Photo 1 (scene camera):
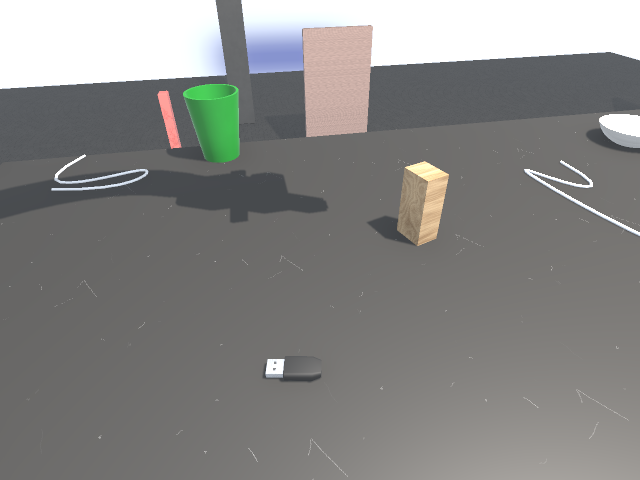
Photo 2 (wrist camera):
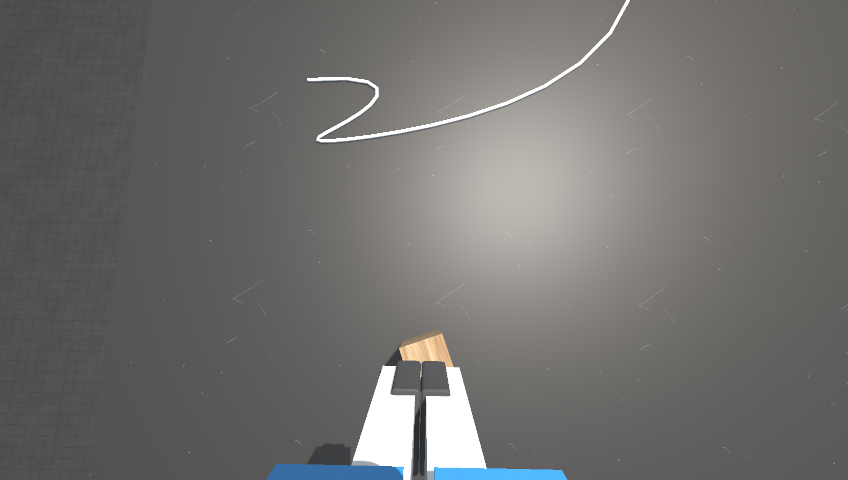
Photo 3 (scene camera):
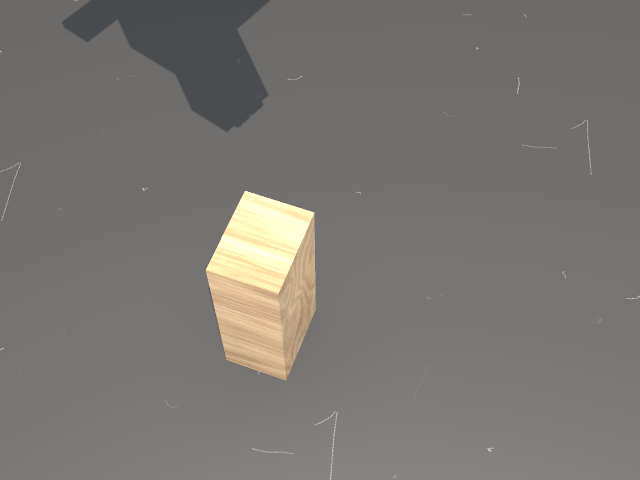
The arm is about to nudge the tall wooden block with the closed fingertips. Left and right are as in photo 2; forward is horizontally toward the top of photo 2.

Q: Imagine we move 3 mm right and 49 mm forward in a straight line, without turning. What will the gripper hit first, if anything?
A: Nothing
